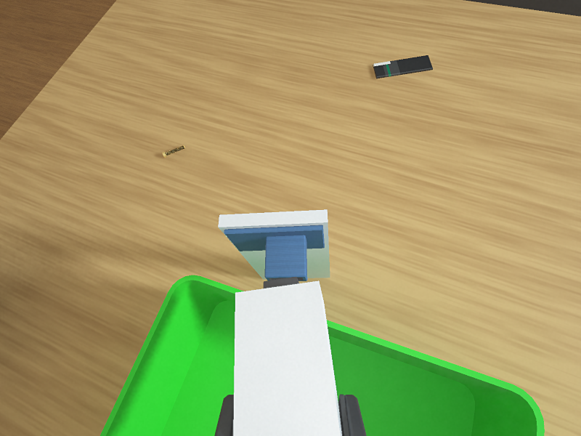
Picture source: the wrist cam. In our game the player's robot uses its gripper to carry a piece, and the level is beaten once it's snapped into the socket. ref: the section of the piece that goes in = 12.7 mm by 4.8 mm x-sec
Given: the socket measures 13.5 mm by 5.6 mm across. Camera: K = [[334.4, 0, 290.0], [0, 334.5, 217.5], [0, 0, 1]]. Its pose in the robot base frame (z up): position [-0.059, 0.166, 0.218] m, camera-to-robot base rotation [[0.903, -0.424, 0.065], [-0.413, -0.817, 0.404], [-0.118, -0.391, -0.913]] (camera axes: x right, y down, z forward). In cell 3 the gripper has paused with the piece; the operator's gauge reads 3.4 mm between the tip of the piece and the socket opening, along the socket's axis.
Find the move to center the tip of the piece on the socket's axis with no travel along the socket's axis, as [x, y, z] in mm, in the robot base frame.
[0.3, -0.2, -11.9]
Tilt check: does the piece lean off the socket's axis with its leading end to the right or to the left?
Left
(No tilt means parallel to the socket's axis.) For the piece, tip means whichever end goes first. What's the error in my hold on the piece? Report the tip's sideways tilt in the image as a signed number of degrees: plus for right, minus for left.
-4°
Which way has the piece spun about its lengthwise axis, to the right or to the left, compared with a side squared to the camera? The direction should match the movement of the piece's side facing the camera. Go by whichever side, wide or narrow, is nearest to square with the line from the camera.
Left
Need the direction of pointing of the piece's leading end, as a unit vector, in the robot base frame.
[0.31, 0.93, -0.19]
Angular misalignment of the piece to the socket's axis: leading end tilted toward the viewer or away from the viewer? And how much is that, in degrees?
Away, 11°
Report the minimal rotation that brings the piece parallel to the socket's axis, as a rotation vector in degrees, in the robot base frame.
[10, -4, -6]
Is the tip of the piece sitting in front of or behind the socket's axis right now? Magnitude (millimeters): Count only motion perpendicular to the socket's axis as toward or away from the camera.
In front, 11.7 mm
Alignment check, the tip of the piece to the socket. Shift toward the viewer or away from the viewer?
Away
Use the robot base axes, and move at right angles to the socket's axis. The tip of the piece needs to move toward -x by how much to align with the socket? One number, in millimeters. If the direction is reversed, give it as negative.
-0.3
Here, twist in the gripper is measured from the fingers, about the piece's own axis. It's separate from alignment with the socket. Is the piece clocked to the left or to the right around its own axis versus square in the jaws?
Left
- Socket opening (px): (286, 279)
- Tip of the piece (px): (281, 281)
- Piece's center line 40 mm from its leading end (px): (289, 403)
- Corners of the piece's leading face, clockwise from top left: (264, 281), (296, 276), (298, 281), (266, 285)
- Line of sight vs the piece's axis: 66°
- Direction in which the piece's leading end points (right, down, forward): [-0.08, -0.82, 0.57]
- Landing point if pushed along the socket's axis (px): (281, 272)
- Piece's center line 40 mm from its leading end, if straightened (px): (279, 403)
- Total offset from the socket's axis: 11.9 mm
